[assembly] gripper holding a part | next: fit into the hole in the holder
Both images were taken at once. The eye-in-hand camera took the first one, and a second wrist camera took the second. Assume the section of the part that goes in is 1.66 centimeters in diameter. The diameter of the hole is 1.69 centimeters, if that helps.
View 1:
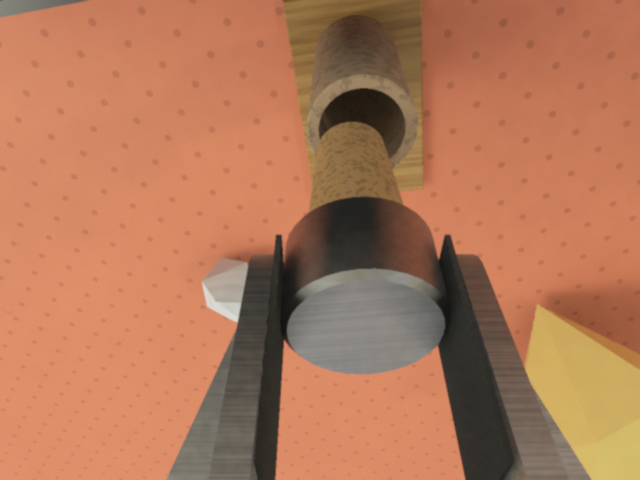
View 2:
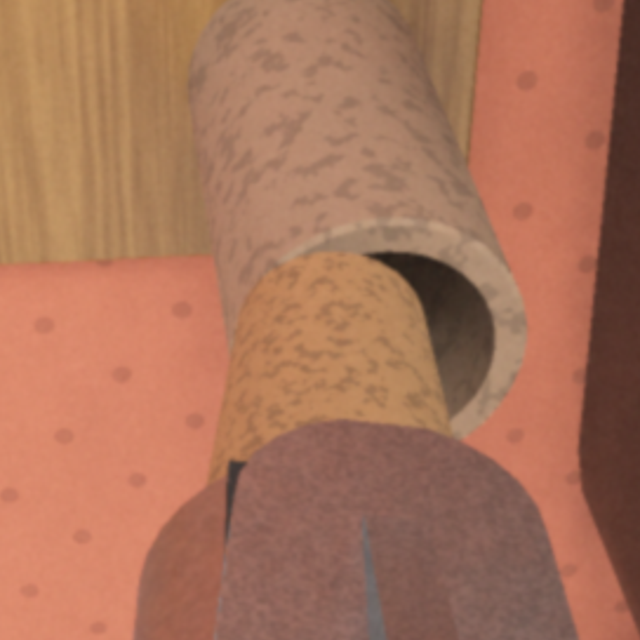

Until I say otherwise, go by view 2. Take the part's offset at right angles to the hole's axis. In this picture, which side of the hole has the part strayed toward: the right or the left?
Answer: It has strayed toward the left.
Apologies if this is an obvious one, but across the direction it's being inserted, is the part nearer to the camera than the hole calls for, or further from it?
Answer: nearer
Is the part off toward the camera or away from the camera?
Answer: toward the camera
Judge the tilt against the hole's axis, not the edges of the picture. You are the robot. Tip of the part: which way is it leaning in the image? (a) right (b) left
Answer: a
